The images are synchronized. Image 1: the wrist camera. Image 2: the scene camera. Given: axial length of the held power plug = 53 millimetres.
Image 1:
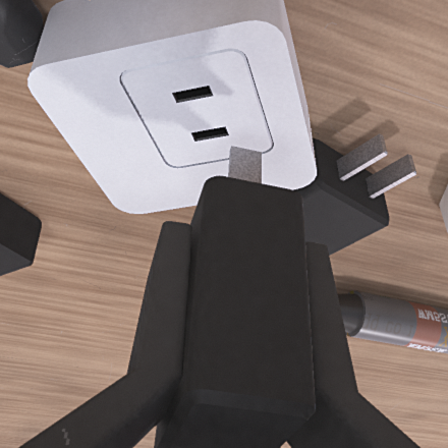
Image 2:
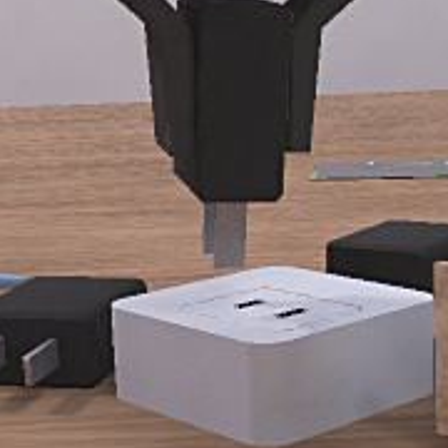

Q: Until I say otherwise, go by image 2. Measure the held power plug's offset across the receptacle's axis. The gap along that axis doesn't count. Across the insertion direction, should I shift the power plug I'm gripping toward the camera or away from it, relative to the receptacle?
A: I should shift it toward the camera.
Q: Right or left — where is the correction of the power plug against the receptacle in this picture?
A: Right
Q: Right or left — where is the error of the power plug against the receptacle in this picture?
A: Left
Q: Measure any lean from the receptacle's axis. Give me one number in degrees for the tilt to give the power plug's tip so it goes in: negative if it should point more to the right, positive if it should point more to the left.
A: -5°
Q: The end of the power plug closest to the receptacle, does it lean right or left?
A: It leans left.
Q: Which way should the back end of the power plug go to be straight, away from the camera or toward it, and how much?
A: Away from the camera, 2 degrees.
